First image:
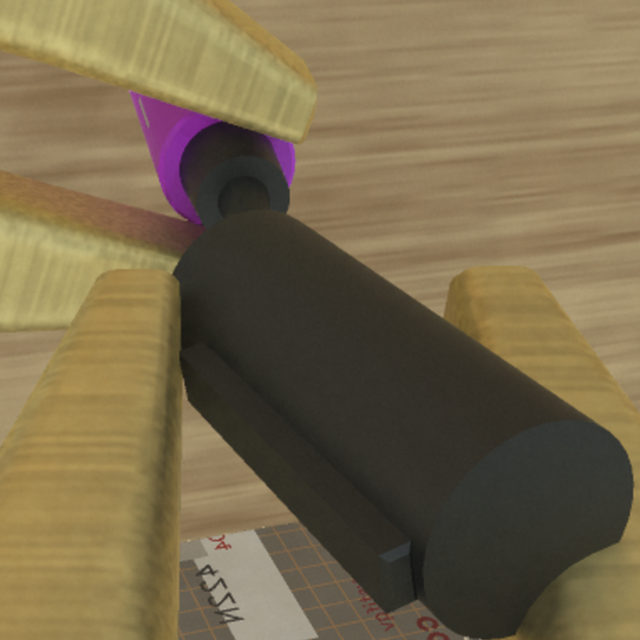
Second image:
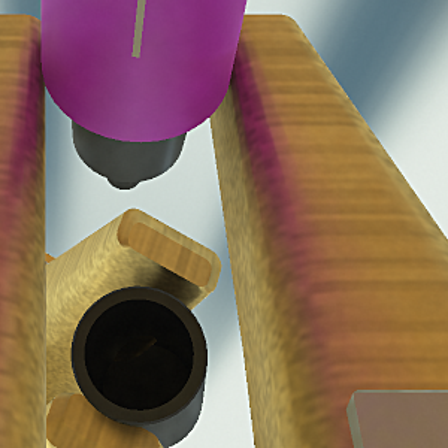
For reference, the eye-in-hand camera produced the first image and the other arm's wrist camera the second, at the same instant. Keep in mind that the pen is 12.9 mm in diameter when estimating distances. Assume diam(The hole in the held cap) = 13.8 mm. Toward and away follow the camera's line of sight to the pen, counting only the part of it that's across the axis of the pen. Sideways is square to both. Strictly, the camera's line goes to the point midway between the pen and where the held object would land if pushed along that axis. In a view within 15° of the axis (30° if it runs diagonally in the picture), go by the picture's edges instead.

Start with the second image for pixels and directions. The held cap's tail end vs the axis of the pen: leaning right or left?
right

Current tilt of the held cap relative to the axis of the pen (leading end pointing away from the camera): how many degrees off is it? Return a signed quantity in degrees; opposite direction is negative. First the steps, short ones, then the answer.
Leading end at x=138, y=353
30 mm back along its center line: x=146, y=384
If it were straight, that would be at x=125, y=437
The difference has a component of 53.2 px farther from the camera
At about 6.52 px/mm, that's 53.2 / 6.52 = 8.2 mm
Its tail end leans asin(8.2 / 30) = 16° that way, so its leading end points closer to the camera
Final answer: -16

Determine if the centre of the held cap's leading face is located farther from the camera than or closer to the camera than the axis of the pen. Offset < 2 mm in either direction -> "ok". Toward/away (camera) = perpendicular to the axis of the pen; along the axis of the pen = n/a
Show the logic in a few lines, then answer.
The second image: leading end at x=138, y=353, pen at x=123, y=174
The first image: leading end at x=246, y=295, pen at x=255, y=225
Let g be the gap along the axis, d the offset away from the second image's camera, and s the offset to the right in the second image
s ≈ 4.5 mm
In the second image it looks 22.2 mm out along the axis: 0.53 g - 0.85 d + 0.03 s = 22.2
In the first image it looks 5.6 mm out along the axis: 0.42 g + 0.5 d - 0.75 s = 5.6
Solving: g = 30.0 mm, d = -7.3 mm
Final answer: closer
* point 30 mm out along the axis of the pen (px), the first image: x=311, y=343
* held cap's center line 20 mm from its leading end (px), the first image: x=354, y=385
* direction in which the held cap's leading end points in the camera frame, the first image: [-0.41, -0.40, 0.82]
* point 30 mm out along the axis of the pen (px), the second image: x=110, y=297
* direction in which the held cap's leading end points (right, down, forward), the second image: [-0.11, -0.37, -0.92]
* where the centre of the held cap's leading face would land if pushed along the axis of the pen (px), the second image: x=157, y=238
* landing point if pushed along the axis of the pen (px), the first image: x=200, y=183
